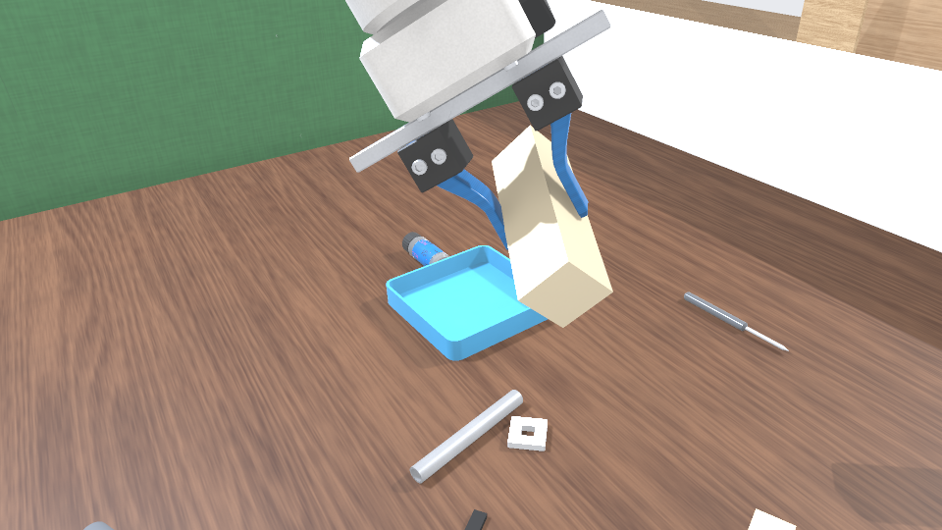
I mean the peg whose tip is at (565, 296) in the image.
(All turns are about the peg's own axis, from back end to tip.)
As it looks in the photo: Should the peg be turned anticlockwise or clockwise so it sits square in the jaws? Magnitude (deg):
16° clockwise
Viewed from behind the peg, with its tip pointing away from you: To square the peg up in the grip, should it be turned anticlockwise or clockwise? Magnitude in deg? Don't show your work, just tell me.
16° anticlockwise
